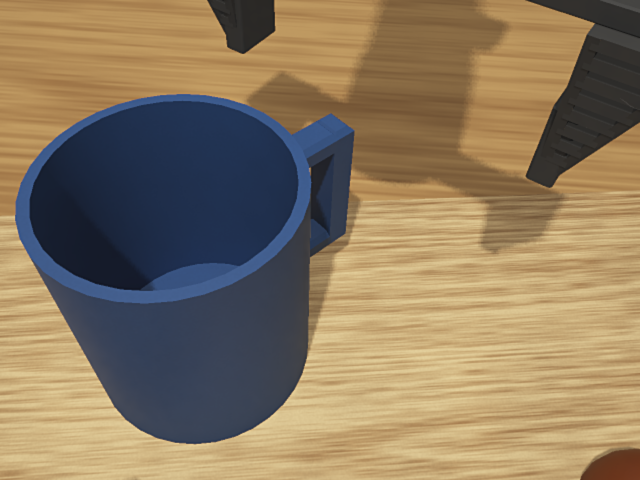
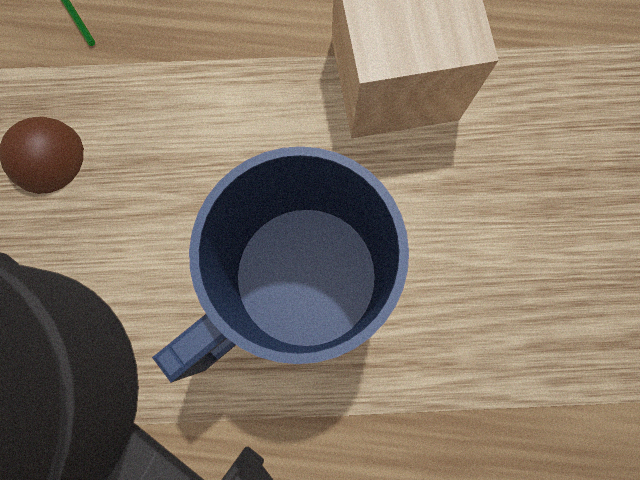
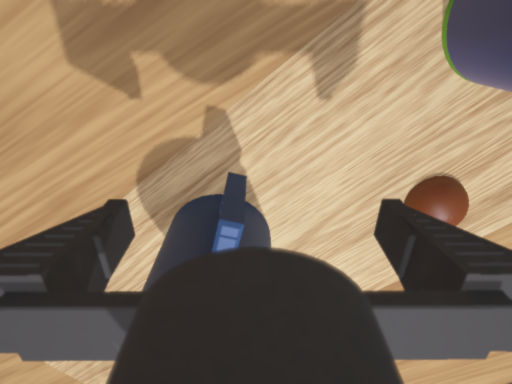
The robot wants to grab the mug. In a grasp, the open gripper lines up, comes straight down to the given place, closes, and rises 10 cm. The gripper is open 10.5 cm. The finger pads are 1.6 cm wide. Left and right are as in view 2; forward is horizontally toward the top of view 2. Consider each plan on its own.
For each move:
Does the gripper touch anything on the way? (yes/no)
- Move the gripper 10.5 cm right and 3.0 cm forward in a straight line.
yes
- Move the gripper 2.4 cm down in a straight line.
no
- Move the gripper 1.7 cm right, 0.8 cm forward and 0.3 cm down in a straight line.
no
